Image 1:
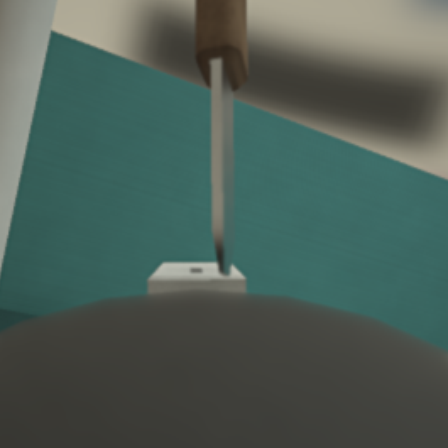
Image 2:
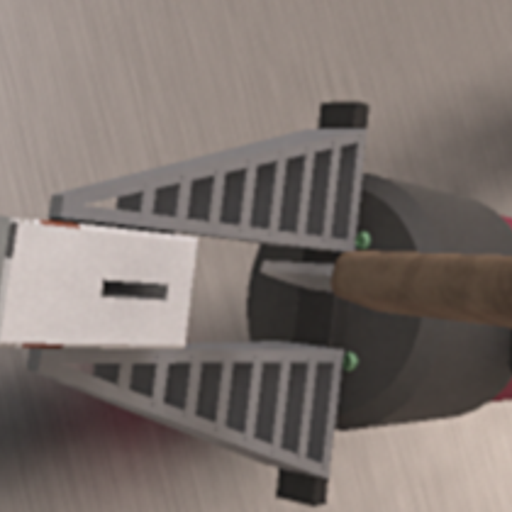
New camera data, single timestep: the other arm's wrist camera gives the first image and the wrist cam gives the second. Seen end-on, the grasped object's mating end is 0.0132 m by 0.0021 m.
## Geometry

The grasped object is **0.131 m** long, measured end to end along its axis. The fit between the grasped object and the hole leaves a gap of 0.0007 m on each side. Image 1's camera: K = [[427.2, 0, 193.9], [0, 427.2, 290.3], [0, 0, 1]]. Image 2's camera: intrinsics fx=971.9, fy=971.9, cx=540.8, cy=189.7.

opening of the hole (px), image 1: (196, 270)
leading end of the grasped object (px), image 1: (224, 275)
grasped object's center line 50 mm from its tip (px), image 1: (222, 40)
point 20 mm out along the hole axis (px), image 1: (195, 196)
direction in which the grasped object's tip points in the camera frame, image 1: [0.00, 1.00, -0.08]
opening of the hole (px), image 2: (135, 290)
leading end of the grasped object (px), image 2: (273, 274)
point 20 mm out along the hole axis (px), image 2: (190, 297)
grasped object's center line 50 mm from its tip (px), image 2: (382, 282)
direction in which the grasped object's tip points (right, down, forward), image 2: [-0.63, 0.03, 0.77]
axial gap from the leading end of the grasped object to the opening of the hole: 2.2 mm
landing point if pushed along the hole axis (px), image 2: (267, 273)
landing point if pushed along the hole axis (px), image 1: (224, 285)
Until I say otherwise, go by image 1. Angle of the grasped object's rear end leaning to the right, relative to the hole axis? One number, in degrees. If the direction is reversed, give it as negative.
0
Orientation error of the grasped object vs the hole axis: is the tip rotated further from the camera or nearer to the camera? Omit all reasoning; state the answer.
nearer
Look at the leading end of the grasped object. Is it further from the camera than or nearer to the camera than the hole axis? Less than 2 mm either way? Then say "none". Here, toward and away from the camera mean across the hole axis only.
nearer
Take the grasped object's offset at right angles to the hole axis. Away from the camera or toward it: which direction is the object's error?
Toward the camera.
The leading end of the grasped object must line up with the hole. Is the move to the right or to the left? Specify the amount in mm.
left, 6.6 mm
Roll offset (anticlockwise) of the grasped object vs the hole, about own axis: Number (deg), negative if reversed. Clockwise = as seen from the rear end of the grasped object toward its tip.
-15
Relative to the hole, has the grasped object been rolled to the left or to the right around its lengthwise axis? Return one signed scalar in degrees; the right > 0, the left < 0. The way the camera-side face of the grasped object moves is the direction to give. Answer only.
-15
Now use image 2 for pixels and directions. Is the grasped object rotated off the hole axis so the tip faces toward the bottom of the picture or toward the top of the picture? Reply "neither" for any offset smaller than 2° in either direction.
neither
